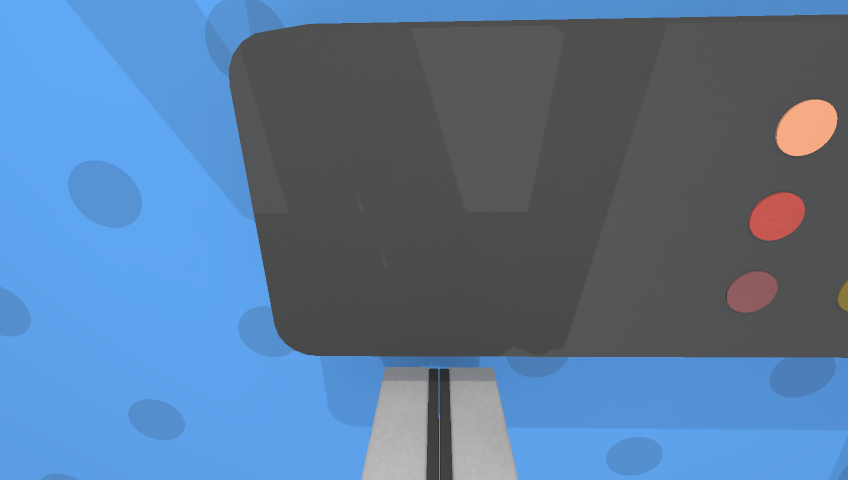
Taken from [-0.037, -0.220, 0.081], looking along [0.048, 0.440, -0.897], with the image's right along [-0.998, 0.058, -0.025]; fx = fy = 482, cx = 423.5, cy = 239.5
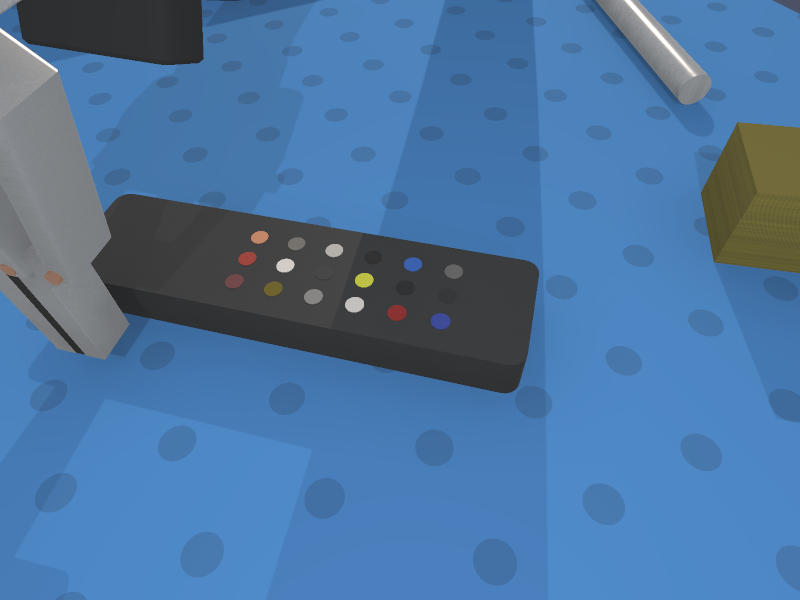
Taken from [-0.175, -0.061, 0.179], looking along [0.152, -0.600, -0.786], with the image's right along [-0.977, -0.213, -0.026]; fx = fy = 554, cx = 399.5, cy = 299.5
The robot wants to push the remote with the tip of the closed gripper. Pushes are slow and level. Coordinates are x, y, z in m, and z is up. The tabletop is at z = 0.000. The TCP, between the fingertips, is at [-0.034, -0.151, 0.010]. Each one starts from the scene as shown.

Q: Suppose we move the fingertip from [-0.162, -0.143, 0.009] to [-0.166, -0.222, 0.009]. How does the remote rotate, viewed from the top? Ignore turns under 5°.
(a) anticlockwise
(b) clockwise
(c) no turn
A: a

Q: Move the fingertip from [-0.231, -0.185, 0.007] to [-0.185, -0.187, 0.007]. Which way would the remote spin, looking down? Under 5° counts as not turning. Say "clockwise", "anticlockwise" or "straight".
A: straight

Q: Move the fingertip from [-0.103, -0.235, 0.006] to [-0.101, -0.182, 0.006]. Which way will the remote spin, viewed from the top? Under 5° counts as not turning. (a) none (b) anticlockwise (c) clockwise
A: a

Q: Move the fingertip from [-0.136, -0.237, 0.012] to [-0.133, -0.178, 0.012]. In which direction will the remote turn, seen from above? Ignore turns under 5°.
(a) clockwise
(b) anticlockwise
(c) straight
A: a

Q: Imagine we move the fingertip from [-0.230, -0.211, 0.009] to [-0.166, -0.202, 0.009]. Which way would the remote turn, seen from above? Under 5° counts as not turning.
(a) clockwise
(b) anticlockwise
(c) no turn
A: c

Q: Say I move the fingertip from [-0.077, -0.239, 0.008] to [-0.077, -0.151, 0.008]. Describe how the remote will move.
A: It slides, and turns counterclockwise by about 40° (seen from above).

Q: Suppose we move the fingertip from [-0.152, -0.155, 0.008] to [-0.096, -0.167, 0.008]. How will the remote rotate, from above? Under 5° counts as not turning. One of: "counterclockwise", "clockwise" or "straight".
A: straight

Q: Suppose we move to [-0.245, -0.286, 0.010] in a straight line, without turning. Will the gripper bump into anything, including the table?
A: Yes.

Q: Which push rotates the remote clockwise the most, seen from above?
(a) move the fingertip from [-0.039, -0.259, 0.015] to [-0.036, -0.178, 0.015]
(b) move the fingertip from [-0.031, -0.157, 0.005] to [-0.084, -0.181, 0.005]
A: (b)

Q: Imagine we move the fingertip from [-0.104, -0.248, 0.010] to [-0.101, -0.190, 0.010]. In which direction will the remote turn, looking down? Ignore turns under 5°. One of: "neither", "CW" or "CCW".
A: neither

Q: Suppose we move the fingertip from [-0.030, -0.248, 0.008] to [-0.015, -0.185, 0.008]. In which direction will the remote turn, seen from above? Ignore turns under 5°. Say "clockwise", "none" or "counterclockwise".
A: counterclockwise

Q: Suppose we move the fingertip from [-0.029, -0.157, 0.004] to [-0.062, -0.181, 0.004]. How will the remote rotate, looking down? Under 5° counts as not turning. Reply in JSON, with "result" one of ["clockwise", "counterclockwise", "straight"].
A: {"result": "clockwise"}
